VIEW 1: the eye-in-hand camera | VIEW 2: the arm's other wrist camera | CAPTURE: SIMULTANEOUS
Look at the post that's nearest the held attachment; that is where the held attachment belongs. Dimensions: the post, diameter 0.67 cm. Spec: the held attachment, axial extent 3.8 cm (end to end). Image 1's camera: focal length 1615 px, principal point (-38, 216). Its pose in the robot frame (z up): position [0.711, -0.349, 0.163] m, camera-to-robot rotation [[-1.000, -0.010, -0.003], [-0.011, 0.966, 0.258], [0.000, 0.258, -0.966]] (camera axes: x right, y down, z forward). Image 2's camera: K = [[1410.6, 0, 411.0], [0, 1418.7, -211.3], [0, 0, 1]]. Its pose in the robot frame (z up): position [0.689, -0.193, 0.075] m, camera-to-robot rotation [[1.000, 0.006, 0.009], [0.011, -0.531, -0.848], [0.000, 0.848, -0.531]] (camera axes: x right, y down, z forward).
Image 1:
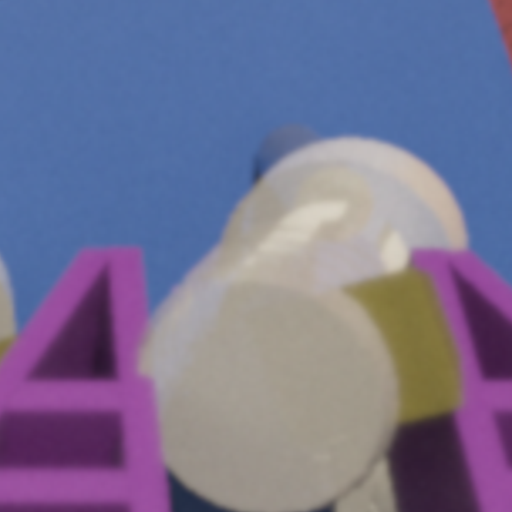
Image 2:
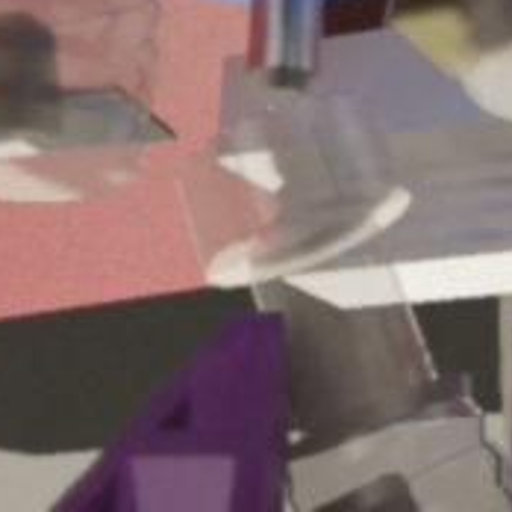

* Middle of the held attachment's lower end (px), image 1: (351, 246)
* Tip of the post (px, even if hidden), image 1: (338, 210)
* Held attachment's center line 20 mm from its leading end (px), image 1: (308, 316)
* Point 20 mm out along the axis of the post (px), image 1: (400, 279)
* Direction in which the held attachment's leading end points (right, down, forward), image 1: [0.37, -0.23, 0.90]
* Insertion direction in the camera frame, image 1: [0.00, -0.26, 0.97]
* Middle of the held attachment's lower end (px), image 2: (276, 142)
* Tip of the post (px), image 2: (282, 95)
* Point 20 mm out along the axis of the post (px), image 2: (270, 331)
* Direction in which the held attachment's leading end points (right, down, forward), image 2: [-0.37, -0.79, 0.49]
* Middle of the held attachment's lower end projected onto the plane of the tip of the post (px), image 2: (279, 88)
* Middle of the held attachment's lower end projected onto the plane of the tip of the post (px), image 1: (338, 230)
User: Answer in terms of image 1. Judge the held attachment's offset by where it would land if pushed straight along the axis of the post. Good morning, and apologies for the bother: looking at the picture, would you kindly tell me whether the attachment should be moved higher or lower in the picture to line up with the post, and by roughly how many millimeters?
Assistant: Higher, by 1.8 mm
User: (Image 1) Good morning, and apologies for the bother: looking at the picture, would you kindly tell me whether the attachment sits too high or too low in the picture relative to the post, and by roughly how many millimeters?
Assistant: Too low, by 1.8 mm
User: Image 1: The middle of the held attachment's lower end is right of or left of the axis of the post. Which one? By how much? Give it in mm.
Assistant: 0.1 mm right
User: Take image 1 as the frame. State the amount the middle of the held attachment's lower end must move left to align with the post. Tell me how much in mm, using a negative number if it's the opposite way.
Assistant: 0.1
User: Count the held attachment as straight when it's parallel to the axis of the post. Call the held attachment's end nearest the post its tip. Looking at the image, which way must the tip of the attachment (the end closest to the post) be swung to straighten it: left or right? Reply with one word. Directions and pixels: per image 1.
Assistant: left
